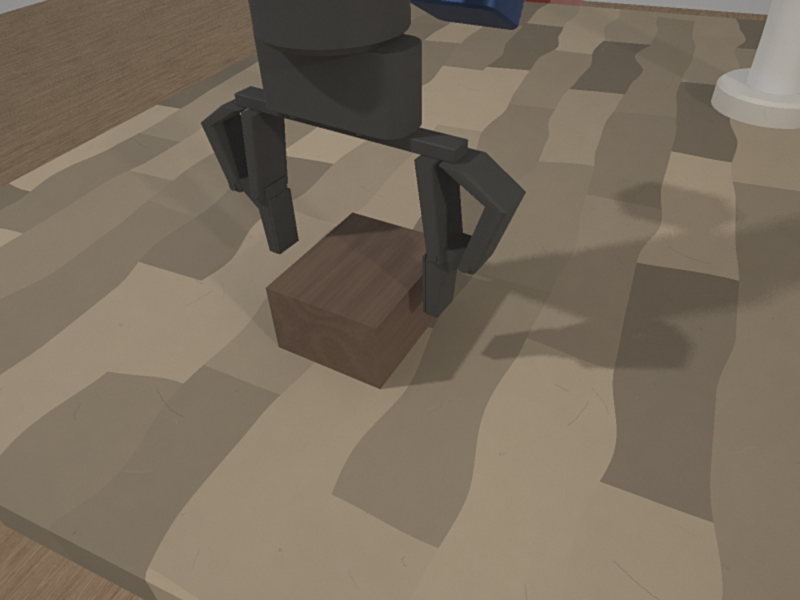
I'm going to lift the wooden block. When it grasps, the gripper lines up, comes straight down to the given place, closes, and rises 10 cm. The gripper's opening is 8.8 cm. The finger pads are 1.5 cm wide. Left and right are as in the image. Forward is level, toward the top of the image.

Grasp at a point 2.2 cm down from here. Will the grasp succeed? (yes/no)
yes
